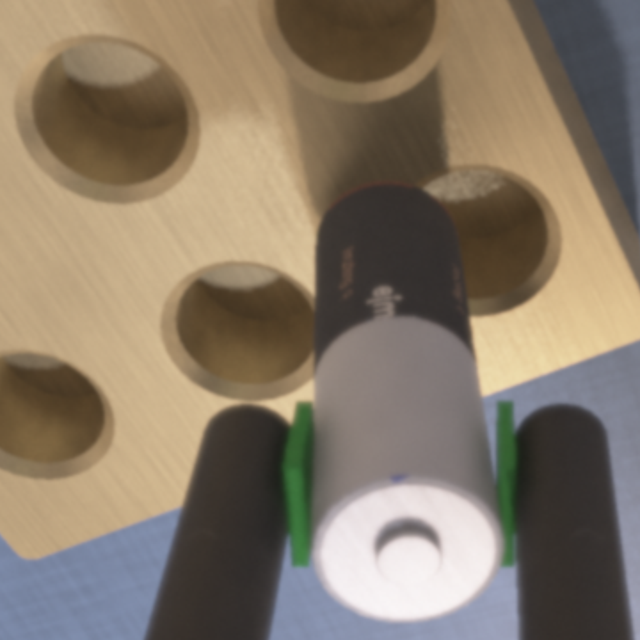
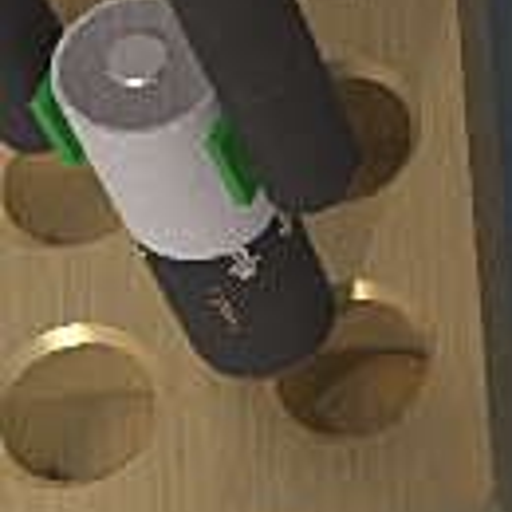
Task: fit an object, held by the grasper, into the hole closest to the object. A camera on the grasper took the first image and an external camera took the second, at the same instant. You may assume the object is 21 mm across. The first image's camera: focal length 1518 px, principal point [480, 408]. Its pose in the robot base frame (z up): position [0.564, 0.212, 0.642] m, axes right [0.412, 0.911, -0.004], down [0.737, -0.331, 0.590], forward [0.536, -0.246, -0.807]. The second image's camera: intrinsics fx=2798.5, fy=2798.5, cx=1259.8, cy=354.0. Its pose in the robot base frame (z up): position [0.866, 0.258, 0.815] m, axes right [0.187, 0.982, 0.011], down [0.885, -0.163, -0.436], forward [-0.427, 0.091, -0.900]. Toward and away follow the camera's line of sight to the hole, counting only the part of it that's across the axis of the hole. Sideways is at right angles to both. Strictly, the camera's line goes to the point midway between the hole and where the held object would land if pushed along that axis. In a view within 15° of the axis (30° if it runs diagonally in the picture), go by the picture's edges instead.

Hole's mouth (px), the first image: [474, 243]
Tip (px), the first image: [387, 244]
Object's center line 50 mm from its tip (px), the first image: [401, 445]
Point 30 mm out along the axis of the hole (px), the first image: [472, 355]
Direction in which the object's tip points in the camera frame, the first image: [-0.08, -0.57, 0.82]
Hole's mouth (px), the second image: [347, 361]
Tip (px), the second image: [262, 316]
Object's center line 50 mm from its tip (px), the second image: [178, 144]
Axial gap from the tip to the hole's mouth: 4.2 mm
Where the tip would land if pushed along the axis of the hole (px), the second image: [271, 329]
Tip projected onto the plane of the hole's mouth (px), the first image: [388, 230]
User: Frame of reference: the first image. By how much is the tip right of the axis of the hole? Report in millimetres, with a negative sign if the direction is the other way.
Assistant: -12.9
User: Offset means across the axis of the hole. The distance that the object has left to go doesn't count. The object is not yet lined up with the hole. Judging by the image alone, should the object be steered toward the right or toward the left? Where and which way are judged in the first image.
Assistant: Toward the right
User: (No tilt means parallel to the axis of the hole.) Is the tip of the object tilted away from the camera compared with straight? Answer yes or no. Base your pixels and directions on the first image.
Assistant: yes
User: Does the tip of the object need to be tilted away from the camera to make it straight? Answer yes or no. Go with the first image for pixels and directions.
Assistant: no
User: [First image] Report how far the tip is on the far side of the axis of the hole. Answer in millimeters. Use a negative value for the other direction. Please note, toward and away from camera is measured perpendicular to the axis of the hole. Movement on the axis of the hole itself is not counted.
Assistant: -1.3
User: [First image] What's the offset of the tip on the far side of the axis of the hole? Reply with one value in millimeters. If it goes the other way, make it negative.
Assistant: -1.3
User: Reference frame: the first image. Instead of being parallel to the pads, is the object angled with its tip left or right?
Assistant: Left
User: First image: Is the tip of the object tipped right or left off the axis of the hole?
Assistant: Left
